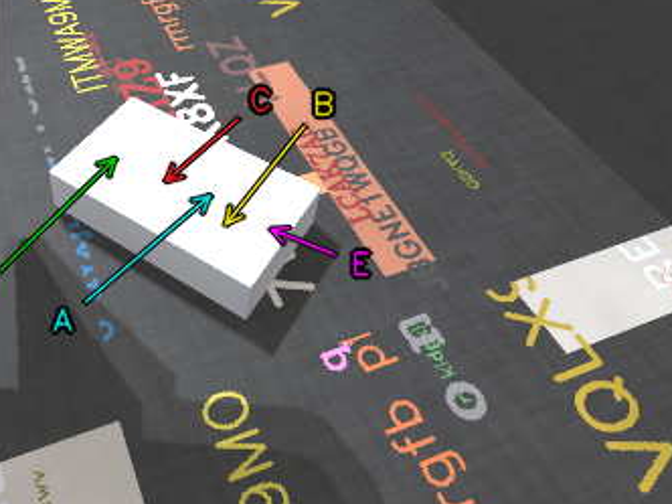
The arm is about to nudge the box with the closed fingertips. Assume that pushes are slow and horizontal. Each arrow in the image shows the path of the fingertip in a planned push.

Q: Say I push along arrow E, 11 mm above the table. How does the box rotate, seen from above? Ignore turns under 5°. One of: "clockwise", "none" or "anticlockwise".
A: none
